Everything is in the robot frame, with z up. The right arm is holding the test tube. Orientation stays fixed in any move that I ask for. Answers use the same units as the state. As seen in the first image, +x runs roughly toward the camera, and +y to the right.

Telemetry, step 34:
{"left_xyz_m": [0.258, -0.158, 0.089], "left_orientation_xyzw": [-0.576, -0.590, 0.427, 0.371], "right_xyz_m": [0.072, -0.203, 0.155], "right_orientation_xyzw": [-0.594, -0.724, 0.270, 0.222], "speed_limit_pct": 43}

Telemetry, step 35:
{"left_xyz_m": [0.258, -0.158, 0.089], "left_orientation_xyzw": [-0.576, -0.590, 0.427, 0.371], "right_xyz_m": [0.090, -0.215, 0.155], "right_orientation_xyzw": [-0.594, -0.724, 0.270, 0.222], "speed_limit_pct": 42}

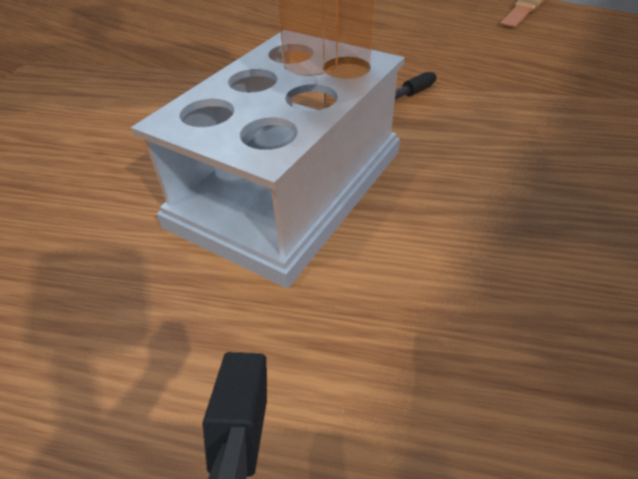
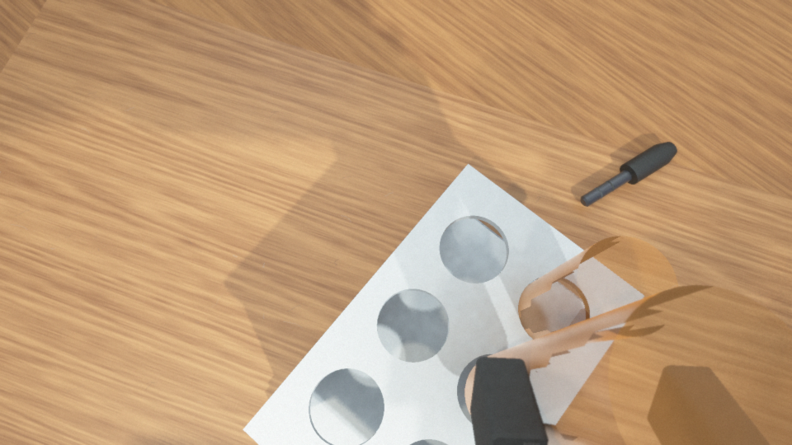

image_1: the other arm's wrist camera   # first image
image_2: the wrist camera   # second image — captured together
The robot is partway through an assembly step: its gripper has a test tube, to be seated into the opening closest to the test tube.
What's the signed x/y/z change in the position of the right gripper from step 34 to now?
[0.018, -0.012, 0.000]
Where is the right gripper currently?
[0.090, -0.215, 0.155]
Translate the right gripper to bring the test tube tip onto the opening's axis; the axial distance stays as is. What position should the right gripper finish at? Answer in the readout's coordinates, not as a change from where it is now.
[0.090, -0.215, 0.155]
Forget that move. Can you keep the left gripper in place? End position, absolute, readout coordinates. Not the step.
[0.258, -0.158, 0.089]
